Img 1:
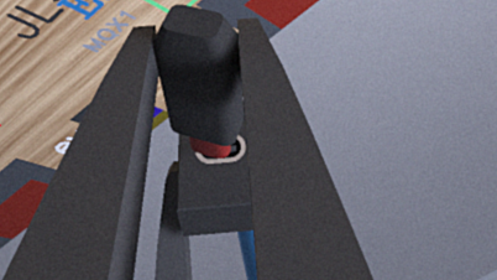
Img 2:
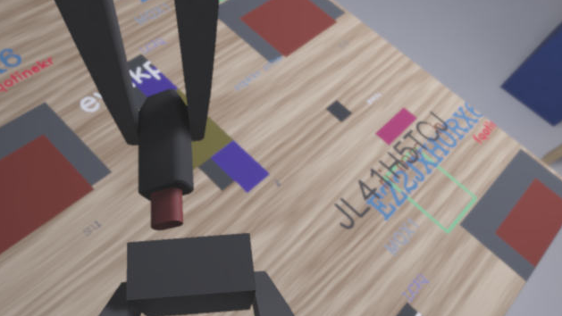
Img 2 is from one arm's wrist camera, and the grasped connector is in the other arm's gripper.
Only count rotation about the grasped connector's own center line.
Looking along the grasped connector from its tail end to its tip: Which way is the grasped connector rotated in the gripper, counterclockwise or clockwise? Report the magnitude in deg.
Clockwise, 22 degrees

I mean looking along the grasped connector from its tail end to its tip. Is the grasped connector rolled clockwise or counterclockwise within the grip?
Clockwise

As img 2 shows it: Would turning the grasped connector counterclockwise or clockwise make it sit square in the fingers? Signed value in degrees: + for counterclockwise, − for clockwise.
-22
